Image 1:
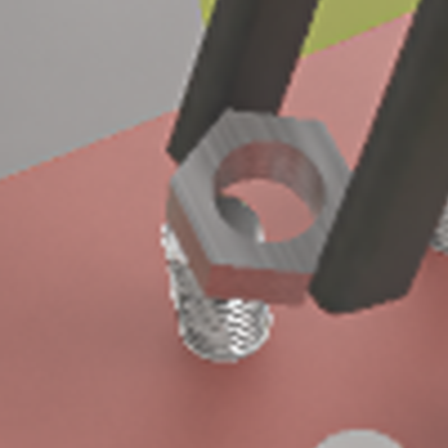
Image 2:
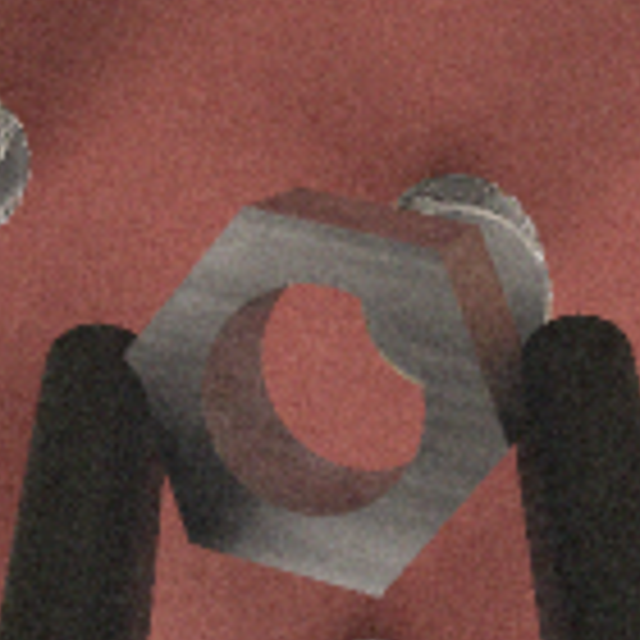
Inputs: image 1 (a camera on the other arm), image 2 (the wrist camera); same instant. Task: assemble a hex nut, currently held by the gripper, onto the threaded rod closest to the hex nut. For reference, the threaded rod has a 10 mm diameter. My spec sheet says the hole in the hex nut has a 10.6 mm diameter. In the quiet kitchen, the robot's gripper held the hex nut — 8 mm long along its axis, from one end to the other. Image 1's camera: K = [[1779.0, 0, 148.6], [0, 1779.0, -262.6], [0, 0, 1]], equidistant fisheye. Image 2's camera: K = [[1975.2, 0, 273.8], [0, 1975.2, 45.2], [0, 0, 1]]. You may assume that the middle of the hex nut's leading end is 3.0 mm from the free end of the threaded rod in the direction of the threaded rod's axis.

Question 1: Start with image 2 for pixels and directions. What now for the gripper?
Tilt the hex nut's tail end 13° right, pivoting on its leading end. Move the hex nut 4.5 mm right and 2.7 mm up in the image. Then guide it straight on.
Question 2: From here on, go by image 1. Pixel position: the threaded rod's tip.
(212, 229)
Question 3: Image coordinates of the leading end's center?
(259, 228)
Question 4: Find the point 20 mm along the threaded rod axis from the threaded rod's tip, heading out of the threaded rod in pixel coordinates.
(195, 104)
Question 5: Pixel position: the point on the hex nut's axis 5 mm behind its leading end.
(264, 206)
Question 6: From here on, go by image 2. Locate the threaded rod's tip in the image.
(455, 300)
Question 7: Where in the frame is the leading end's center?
(363, 363)
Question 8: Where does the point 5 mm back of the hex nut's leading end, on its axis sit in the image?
(333, 384)
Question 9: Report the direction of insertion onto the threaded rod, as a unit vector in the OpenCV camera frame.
[0.09, -0.03, 1.00]
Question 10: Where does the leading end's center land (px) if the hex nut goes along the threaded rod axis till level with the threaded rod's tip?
(365, 352)
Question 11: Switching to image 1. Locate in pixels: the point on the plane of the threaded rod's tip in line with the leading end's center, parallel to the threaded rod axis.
(261, 245)
